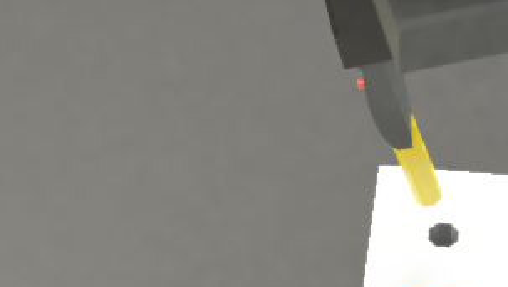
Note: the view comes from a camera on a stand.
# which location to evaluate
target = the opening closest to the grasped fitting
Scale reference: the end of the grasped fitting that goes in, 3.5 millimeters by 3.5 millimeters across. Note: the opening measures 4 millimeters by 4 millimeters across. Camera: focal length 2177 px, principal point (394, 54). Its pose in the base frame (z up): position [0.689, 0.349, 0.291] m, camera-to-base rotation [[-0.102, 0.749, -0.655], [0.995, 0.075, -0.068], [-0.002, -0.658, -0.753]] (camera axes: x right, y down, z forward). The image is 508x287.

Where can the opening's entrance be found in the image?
(443, 234)

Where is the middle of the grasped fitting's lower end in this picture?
(429, 196)

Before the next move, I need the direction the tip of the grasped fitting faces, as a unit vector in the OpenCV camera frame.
[0.22, 0.57, 0.79]

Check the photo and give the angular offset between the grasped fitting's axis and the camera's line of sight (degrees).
34°

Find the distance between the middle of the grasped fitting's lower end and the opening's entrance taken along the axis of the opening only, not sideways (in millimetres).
8.0 mm

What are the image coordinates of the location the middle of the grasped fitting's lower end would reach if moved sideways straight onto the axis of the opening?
(444, 196)

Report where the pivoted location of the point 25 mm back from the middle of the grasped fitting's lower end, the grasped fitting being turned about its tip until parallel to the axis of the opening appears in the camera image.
(431, 67)

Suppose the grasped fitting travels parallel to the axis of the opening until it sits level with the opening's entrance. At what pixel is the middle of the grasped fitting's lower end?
(428, 233)

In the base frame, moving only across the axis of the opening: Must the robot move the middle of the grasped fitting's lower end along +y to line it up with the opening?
Yes

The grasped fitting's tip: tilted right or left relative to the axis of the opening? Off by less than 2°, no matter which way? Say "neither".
Right

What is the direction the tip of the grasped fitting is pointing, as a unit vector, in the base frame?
[-0.11, 0.21, -0.97]

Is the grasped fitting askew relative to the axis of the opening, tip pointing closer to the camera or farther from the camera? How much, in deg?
Farther, 6°

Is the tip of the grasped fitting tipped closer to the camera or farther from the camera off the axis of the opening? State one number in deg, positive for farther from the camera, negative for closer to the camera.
6

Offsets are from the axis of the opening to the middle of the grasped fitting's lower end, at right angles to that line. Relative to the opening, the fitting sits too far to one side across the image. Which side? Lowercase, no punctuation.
left

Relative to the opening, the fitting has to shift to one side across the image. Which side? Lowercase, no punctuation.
right

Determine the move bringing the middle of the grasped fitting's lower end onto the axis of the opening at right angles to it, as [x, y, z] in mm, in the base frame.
[-0.1, 2.0, 0.0]

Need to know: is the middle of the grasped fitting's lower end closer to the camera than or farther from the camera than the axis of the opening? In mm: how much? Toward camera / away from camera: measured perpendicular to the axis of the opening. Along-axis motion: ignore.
Farther, 0.1 mm
